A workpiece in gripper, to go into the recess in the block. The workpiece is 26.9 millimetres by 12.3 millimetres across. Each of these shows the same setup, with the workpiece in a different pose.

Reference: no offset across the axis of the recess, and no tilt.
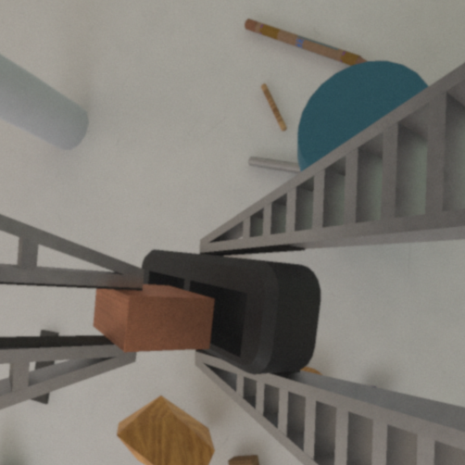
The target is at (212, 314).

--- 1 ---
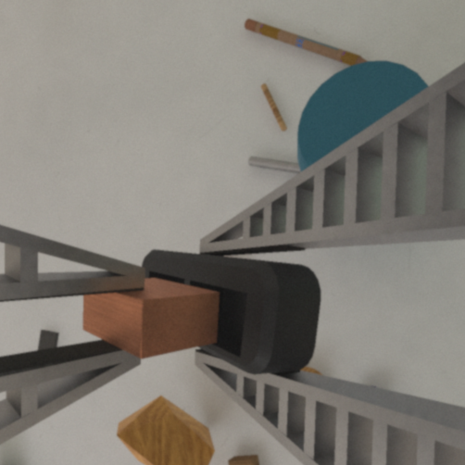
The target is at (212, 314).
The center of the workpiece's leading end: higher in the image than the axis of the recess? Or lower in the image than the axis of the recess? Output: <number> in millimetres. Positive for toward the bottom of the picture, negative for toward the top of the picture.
-1.7
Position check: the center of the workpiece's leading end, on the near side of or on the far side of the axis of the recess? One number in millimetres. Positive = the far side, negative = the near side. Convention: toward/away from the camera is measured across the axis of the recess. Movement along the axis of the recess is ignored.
-2.1
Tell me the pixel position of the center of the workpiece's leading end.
(183, 307)
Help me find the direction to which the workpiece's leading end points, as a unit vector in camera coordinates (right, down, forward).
[0.72, -0.06, 0.69]

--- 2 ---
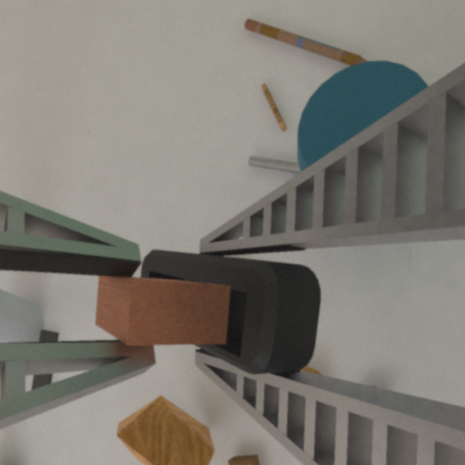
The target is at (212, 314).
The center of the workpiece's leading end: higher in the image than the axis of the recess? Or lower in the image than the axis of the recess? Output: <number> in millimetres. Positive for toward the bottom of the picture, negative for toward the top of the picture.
-1.5
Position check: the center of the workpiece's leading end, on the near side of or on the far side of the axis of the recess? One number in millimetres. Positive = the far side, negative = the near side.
-12.4
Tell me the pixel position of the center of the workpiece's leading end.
(200, 308)
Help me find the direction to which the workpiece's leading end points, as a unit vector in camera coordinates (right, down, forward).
[0.87, 0.06, 0.50]

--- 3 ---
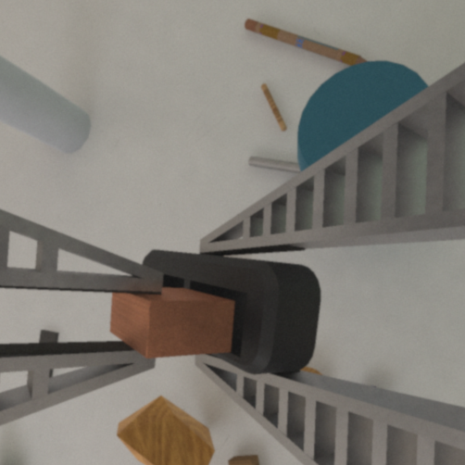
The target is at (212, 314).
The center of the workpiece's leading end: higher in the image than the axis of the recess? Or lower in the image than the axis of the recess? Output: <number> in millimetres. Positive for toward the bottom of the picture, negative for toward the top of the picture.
0.7
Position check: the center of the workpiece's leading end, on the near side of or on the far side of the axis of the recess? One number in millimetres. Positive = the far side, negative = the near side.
-4.1
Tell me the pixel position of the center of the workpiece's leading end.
(205, 316)
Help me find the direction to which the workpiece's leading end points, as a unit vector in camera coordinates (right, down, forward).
[0.85, 0.03, 0.53]

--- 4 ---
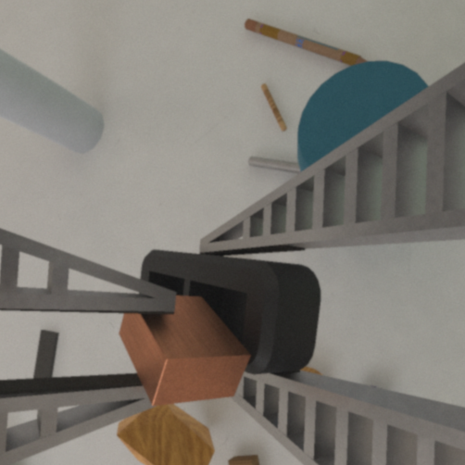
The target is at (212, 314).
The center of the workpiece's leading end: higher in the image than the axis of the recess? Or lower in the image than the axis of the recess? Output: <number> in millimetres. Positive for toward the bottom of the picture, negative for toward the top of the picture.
7.6
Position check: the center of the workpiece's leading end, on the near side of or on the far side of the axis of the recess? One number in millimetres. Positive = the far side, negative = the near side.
-6.7
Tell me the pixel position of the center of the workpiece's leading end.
(216, 342)
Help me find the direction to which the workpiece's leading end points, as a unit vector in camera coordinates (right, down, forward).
[0.83, 0.06, 0.55]

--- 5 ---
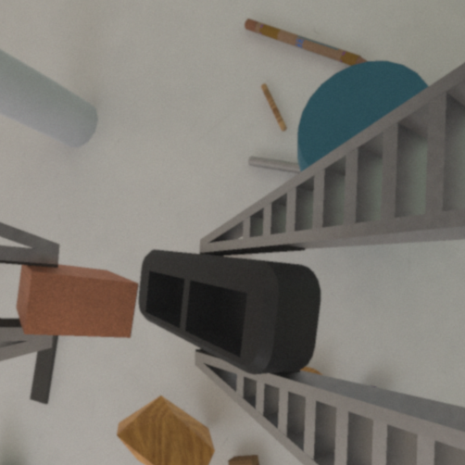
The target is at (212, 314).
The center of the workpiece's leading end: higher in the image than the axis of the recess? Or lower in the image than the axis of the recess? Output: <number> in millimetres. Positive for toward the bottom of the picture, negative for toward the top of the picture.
-3.2
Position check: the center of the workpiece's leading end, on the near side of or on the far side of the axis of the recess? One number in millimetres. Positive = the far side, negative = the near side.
1.7
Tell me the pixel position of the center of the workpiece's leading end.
(117, 300)
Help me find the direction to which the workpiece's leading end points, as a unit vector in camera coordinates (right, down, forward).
[0.85, 0.11, 0.52]

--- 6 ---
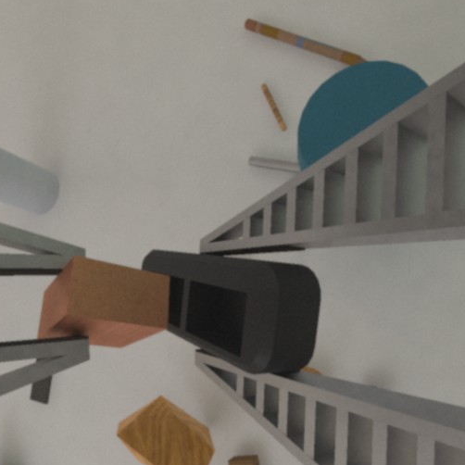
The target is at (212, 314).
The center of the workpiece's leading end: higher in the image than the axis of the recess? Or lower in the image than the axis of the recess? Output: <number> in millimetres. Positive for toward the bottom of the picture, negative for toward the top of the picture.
0.4
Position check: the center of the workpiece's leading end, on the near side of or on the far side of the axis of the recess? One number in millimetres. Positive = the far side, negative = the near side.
-2.0
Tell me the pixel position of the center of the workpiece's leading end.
(144, 315)
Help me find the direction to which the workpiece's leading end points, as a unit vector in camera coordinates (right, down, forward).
[0.82, 0.19, 0.54]

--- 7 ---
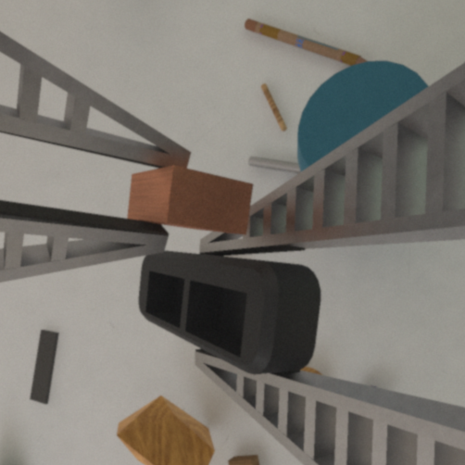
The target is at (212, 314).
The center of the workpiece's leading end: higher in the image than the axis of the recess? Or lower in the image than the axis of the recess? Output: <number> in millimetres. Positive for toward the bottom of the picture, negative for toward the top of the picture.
-29.1
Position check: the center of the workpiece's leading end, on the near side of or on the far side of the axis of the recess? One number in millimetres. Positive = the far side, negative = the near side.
-2.0
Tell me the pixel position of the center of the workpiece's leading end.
(221, 209)
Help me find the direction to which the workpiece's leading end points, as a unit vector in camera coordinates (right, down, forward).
[0.85, 0.05, 0.53]
